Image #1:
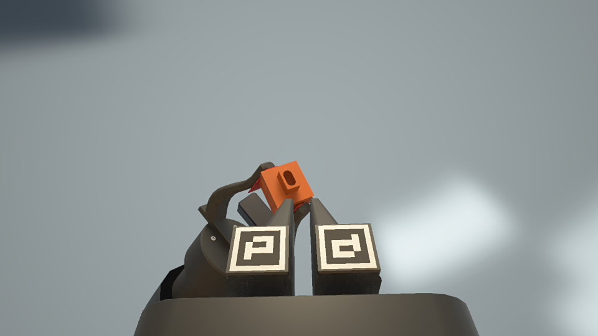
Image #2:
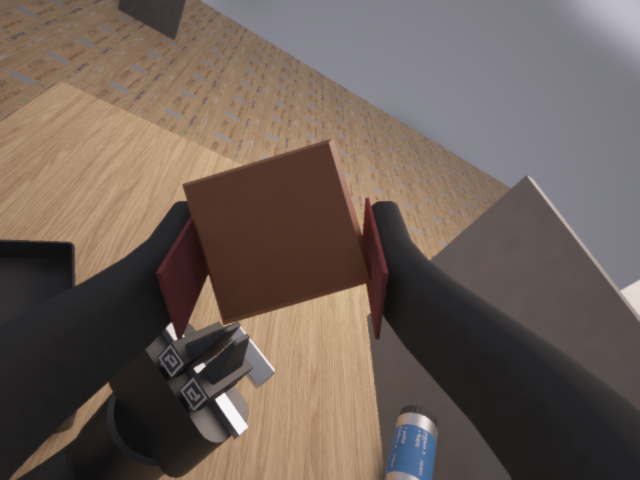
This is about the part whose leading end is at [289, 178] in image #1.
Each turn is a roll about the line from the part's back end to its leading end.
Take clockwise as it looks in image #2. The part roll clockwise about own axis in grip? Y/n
No

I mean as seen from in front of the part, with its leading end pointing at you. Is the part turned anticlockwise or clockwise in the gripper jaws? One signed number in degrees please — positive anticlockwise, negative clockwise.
-16

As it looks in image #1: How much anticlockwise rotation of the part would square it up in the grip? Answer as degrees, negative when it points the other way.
16

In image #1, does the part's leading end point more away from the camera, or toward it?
Toward
